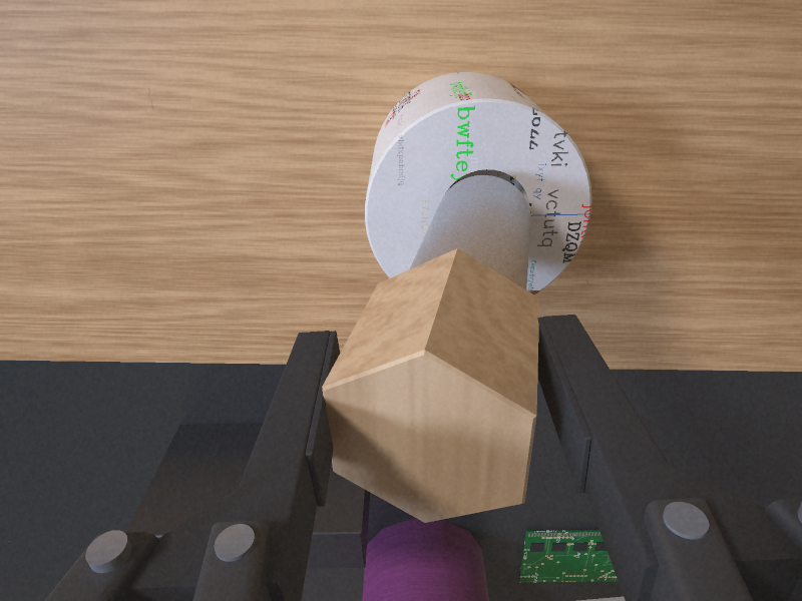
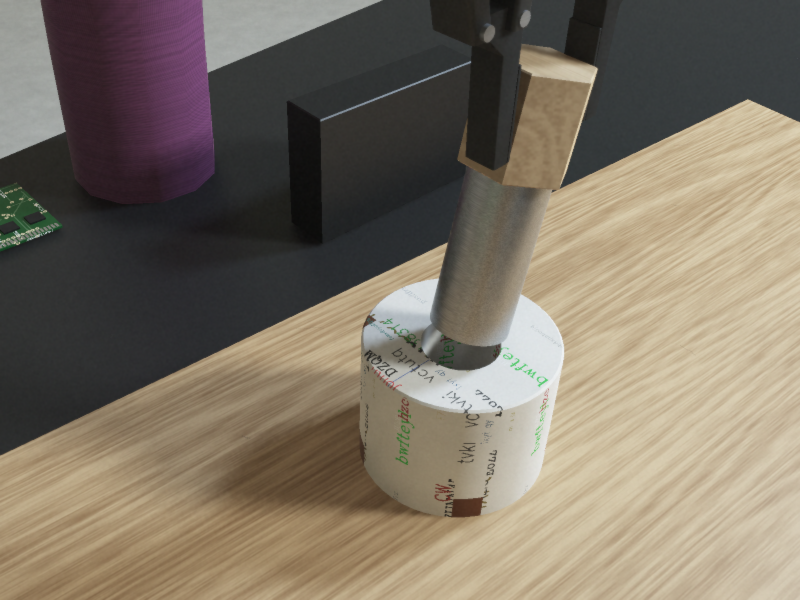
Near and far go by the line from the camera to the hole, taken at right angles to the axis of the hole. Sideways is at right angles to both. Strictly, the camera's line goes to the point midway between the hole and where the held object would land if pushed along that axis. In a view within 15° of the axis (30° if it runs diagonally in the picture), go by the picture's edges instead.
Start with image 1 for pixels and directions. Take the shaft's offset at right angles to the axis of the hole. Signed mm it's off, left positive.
1.0 mm
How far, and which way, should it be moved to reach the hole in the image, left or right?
1.0 mm right
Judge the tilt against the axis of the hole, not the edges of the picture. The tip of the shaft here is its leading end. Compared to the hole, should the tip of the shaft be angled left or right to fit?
Left.
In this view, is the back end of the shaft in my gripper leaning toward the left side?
Yes
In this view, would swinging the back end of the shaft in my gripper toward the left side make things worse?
Yes
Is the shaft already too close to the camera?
Yes
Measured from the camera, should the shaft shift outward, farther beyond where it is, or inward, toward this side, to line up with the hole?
Outward
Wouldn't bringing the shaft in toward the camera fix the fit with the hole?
No
